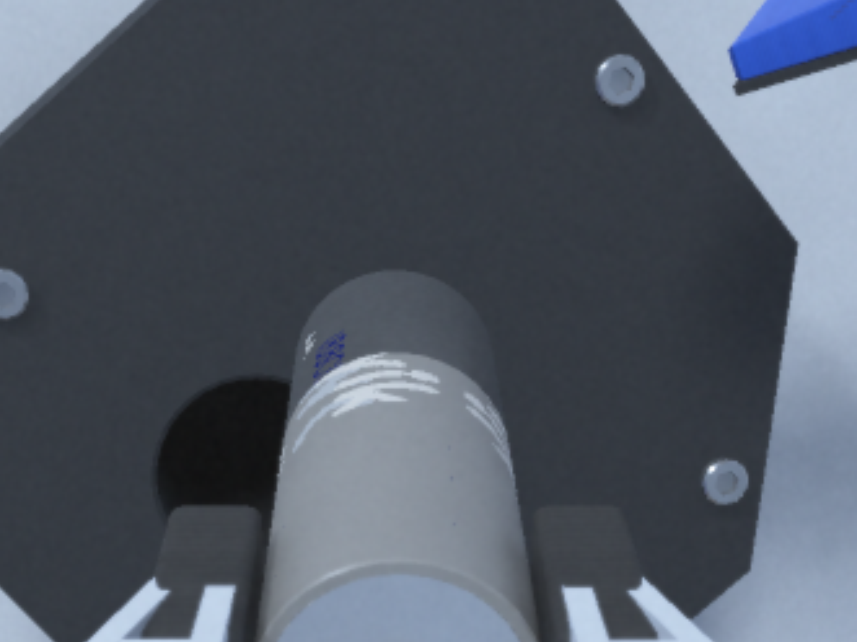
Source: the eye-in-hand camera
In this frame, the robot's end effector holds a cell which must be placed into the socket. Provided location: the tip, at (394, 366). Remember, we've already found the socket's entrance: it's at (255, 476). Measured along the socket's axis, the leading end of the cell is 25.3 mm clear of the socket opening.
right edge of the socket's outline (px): (352, 473)
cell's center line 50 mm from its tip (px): (397, 594)
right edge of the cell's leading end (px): (493, 368)
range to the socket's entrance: 20.1 cm
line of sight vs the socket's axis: 14.6°
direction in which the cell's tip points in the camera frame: [0.01, -0.43, 0.90]
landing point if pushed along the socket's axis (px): (356, 322)

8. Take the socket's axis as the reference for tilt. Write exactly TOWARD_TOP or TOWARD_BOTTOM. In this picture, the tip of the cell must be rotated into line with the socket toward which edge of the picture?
TOWARD_BOTTOM

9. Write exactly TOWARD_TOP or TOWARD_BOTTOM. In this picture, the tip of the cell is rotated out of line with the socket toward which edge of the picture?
TOWARD_TOP

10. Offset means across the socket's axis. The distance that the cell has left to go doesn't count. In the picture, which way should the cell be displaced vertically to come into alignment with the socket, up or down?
Down

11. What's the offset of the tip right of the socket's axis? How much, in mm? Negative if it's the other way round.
11
